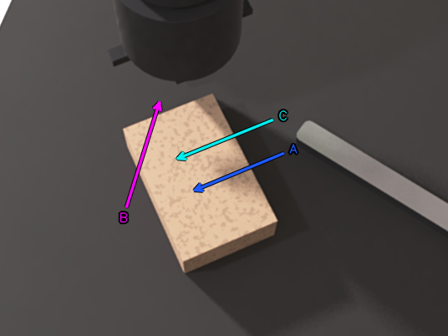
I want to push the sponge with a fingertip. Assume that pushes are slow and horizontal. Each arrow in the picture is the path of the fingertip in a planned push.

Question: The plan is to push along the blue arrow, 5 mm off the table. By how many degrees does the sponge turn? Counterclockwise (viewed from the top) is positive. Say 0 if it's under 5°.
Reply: 0
